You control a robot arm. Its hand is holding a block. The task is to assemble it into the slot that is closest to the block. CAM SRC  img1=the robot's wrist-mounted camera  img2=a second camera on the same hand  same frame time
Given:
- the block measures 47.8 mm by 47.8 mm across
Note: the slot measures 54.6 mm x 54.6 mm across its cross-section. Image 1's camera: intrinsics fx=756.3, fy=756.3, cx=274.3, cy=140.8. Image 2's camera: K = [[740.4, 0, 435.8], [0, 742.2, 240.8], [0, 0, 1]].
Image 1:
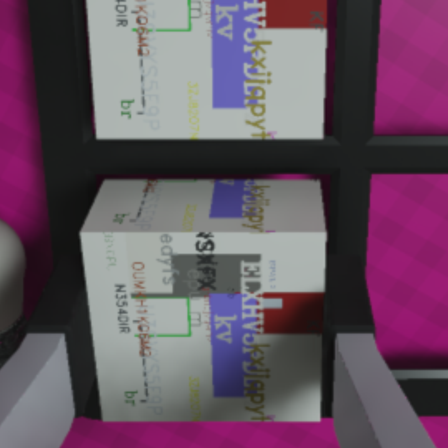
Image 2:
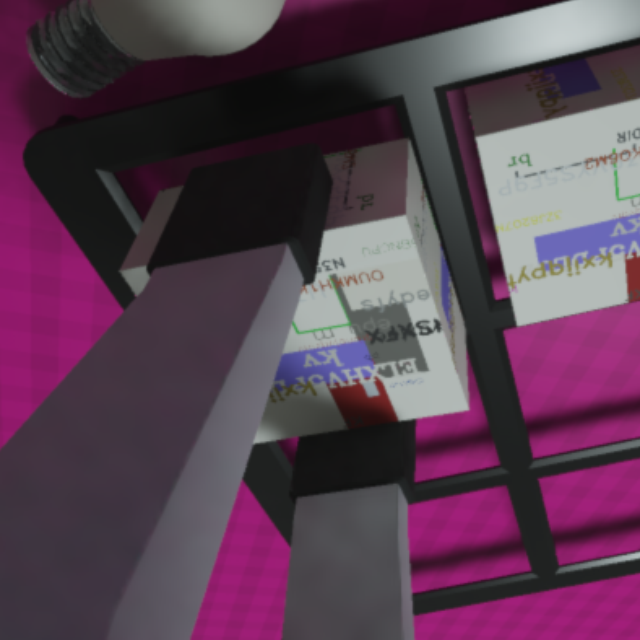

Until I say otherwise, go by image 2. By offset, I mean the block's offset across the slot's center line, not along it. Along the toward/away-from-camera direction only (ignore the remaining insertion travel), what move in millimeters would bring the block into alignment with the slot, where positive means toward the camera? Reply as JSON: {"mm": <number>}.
{"mm": -2}
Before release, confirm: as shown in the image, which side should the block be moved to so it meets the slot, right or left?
Left
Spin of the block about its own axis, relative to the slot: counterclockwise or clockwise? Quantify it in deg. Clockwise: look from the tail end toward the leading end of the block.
counterclockwise, 0.7 degrees
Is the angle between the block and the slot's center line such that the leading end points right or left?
right
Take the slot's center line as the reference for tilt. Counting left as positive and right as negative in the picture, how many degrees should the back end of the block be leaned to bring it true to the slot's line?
-4.4°
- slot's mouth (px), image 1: x=215, y=279
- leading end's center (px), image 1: x=215, y=270
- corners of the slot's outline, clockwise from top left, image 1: x=94, y=175, x=331, y=175, x=323, y=372, x=109, y=374
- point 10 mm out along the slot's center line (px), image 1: x=213, y=301
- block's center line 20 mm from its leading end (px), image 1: x=208, y=323
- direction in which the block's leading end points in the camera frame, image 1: [0.00, -0.40, 0.92]
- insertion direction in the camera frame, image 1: [-0.03, -0.33, 0.94]
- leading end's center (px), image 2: x=323, y=262
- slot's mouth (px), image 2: x=300, y=251
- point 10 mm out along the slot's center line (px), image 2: x=297, y=284
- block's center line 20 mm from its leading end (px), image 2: x=311, y=334
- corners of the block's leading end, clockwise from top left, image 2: x=160, y=189, x=409, y=137, x=464, y=324, x=257, y=360
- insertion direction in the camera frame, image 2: [-0.08, -0.63, 0.77]
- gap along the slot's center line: 5 mm
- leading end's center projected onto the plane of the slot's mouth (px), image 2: x=324, y=247
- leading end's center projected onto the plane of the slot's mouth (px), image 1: x=216, y=260
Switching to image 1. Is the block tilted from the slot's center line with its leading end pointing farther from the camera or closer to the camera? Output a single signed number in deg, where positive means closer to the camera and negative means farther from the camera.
4.3
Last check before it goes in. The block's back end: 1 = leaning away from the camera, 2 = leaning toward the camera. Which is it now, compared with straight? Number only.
1
